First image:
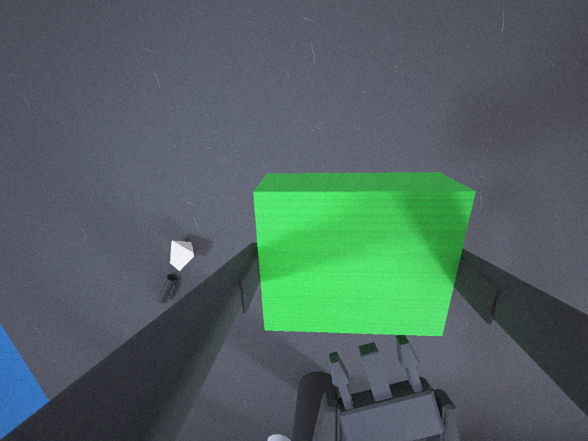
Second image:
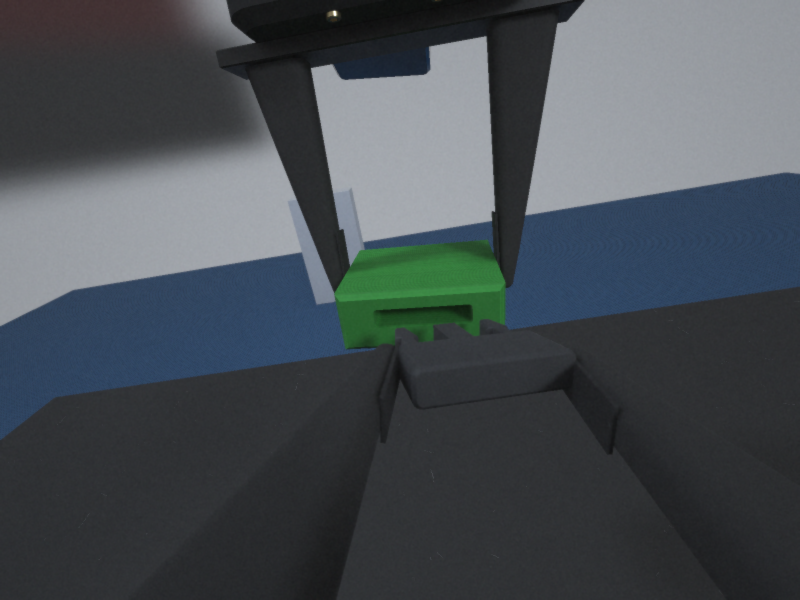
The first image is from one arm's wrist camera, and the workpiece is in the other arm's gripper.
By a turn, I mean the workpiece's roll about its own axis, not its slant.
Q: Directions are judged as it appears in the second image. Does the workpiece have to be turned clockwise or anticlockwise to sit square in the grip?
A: Clockwise
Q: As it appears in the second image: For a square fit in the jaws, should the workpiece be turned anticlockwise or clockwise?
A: Clockwise
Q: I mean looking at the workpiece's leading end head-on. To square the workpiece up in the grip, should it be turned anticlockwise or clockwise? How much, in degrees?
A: Anticlockwise, 3°
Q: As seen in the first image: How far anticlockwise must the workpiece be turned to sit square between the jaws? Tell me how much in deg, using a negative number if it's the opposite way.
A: 3
